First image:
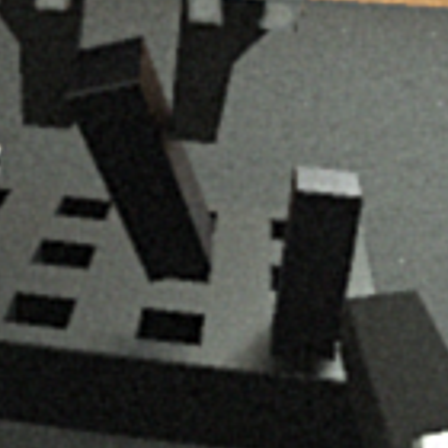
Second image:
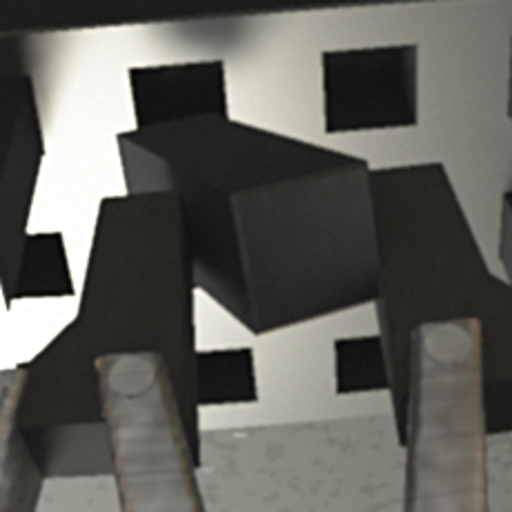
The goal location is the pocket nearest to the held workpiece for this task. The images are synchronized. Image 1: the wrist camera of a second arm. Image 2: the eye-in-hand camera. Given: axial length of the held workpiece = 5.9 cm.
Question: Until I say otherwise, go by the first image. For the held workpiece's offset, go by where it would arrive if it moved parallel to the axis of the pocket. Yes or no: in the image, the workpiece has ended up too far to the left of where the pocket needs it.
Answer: No

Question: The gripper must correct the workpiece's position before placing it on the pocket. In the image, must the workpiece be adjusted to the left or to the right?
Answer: To the left

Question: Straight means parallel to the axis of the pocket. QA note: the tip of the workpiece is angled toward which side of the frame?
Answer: Right

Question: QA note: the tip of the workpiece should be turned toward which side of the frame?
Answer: Left

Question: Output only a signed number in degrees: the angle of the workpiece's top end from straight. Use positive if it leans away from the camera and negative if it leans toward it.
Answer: -23

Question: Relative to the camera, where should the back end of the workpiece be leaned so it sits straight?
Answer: Away from the camera

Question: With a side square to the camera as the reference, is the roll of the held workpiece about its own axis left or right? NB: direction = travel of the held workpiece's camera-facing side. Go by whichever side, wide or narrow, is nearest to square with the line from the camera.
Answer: left

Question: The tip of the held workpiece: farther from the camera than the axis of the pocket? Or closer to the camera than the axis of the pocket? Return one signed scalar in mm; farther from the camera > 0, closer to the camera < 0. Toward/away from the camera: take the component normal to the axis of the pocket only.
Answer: -0.1
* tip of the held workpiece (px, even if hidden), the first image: (182, 254)
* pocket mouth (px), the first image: (170, 326)
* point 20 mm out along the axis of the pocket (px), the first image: (177, 254)
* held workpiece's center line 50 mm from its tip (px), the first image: (117, 97)
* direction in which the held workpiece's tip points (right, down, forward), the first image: [0.28, 0.69, 0.67]
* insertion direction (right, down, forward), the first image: [-0.08, 0.92, 0.38]
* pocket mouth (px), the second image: (180, 105)
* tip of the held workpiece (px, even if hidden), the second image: (170, 170)
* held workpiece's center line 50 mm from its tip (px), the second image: (283, 232)
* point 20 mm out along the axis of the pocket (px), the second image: (178, 170)
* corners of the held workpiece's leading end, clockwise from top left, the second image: (117, 135), (206, 116), (221, 204), (135, 225)
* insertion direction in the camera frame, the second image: [-0.07, -0.46, 0.89]
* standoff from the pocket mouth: 20.0 mm
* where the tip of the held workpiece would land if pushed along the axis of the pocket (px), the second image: (173, 105)
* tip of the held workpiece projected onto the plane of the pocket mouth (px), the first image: (175, 326)

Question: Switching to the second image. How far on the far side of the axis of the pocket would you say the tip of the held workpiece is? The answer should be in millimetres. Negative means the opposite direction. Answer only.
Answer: 0.1
